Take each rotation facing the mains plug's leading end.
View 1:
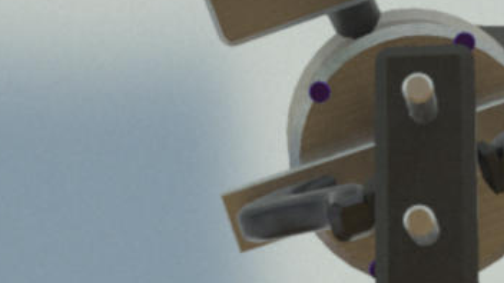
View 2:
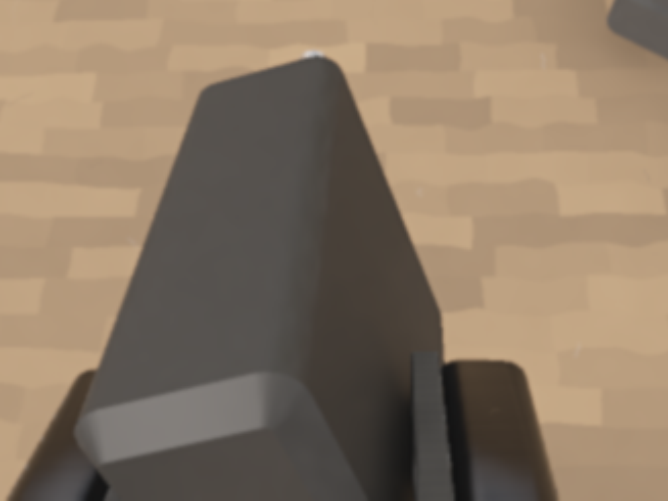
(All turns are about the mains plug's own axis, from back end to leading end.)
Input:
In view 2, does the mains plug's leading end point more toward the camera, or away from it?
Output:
away

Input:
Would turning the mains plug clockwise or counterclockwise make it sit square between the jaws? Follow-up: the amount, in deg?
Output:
17.4° counterclockwise
